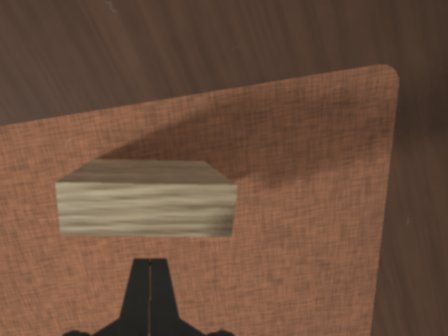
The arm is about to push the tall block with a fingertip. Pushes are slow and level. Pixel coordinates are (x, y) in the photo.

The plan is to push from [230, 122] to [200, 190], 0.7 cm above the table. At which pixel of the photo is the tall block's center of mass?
[148, 190]

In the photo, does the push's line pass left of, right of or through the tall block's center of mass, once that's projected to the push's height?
Right of it

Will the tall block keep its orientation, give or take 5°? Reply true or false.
false
